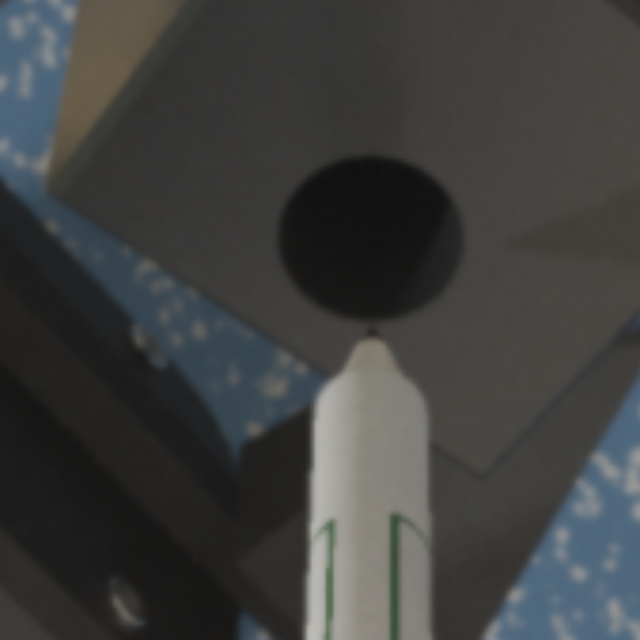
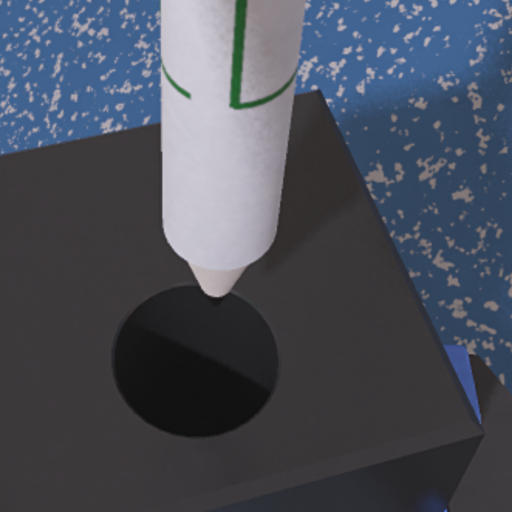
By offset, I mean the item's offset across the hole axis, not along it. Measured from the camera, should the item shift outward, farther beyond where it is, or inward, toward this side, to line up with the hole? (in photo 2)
Outward
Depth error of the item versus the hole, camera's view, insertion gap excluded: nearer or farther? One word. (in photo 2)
nearer
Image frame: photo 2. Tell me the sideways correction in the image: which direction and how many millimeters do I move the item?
Left, 1.4 mm
